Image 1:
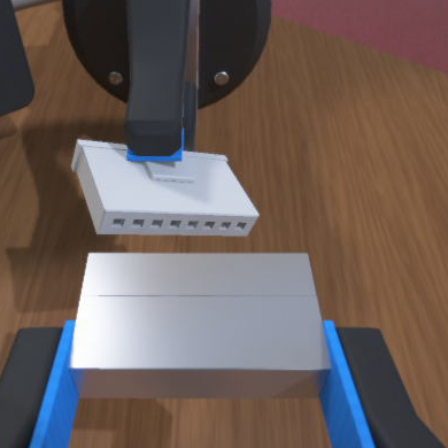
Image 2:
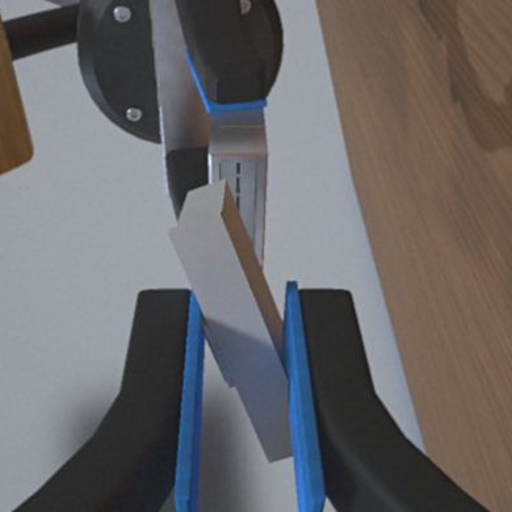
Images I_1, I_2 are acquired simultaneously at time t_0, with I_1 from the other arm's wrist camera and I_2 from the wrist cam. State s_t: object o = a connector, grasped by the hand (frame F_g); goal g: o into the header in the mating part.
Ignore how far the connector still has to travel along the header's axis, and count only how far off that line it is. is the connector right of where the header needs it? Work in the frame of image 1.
no
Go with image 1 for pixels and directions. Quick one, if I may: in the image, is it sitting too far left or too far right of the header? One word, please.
left
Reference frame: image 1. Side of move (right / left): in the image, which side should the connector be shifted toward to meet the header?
Right
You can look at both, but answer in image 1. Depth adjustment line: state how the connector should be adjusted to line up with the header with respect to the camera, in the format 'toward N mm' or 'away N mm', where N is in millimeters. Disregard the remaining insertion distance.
toward 1.2 mm
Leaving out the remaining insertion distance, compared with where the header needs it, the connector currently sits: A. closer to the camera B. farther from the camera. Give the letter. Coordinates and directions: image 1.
B
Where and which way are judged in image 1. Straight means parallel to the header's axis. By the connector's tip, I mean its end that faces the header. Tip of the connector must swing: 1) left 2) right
1
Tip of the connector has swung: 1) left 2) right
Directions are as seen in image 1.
2
